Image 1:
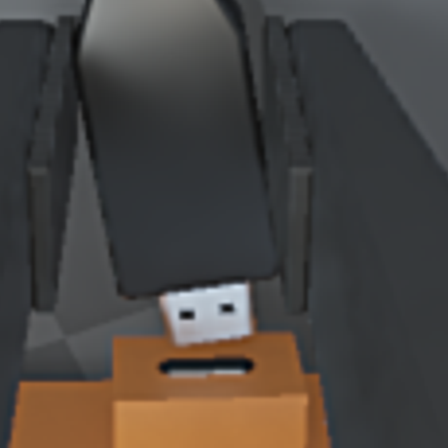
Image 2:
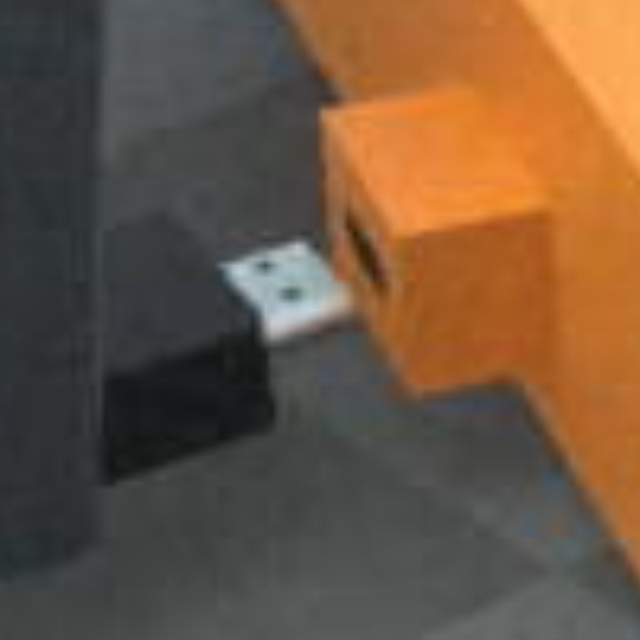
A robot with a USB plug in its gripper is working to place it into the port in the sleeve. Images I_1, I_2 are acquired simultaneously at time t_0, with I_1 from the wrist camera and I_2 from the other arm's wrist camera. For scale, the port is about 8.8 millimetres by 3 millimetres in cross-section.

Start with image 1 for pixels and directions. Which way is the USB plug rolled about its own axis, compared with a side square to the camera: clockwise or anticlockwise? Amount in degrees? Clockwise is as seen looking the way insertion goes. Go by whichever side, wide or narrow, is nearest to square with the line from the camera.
clockwise, 4°

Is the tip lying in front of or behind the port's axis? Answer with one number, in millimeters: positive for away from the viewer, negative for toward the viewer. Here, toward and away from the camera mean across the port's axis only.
1.9

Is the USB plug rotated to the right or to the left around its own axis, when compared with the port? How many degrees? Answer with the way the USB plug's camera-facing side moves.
left, 2°

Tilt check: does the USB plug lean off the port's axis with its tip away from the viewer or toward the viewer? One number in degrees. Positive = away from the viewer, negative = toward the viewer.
-1
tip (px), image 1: x=212, y=336
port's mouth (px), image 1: x=206, y=366
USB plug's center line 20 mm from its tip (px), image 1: x=176, y=138
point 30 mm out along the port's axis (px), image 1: x=209, y=60
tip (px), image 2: x=330, y=281
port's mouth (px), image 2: x=365, y=252
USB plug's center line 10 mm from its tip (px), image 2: x=175, y=331
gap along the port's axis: 2.1 mm
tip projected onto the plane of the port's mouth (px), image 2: x=364, y=274
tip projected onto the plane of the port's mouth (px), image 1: x=212, y=355
